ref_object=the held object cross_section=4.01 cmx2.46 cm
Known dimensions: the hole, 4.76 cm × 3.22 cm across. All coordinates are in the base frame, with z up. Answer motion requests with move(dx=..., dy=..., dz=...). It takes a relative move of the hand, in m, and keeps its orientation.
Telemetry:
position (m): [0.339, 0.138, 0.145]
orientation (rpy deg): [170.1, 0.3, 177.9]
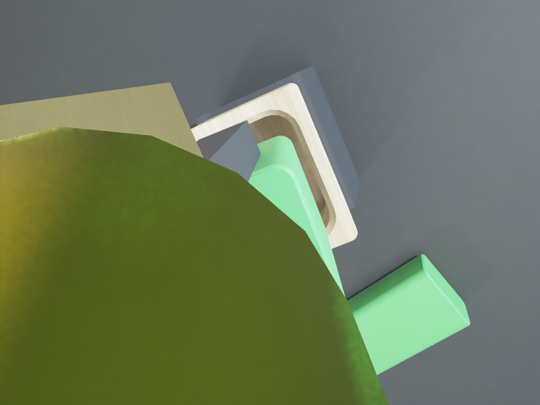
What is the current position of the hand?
[0.339, 0.138, 0.145]
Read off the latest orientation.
[170.1, 0.3, 177.9]
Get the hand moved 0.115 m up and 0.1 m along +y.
move(dx=0.000, dy=0.100, dz=0.115)
